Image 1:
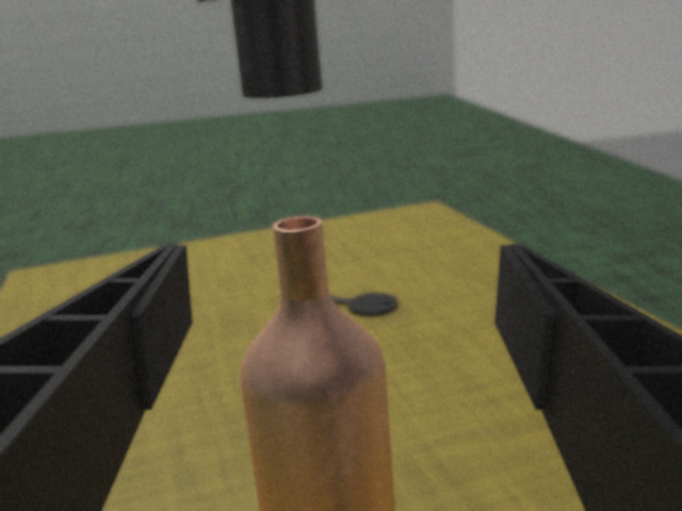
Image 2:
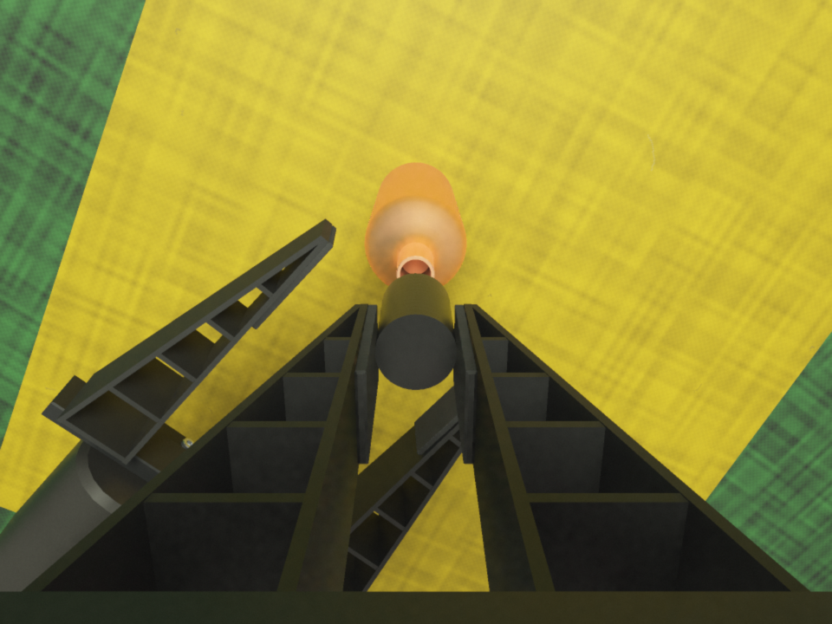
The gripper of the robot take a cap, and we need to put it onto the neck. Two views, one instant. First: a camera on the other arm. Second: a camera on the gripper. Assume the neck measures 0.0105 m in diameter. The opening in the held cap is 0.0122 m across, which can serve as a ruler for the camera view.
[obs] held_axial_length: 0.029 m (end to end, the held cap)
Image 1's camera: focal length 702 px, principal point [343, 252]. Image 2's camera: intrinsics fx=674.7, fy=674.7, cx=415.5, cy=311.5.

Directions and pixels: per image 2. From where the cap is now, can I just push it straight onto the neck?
Yes. It's lined up and straight, so slide it straight on.
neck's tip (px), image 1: [297, 223]
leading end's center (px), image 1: [282, 93]
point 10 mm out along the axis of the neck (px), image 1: [292, 177]
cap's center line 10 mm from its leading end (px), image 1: [277, 41]
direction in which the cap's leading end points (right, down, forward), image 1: [0.08, 0.94, 0.32]
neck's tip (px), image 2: [415, 274]
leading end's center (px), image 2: [415, 305]
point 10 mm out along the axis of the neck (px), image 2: [415, 285]
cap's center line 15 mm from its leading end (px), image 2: [415, 328]
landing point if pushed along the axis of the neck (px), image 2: [415, 273]
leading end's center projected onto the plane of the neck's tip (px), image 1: [296, 223]
